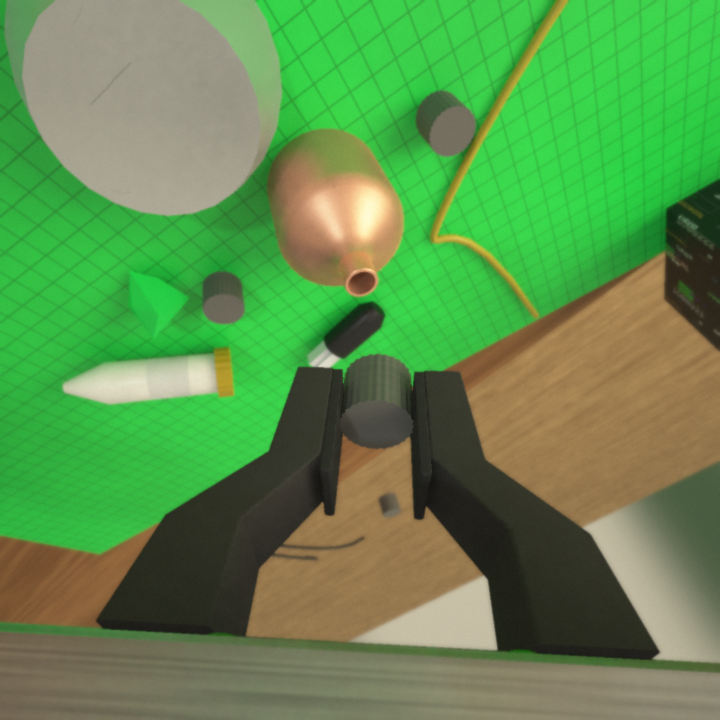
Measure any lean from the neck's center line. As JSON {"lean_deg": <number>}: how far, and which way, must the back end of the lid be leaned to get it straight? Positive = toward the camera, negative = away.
{"lean_deg": -12}
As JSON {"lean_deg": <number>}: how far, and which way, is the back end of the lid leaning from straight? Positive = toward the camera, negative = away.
{"lean_deg": 12}
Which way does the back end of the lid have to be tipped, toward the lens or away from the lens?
Away from the lens
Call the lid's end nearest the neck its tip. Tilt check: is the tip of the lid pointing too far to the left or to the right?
right
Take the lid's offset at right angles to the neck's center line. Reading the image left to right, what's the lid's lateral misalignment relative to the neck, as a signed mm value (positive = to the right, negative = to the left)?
-5 mm
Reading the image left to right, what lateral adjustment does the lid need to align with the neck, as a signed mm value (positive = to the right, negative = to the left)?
+5 mm
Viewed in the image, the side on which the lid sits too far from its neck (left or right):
Left
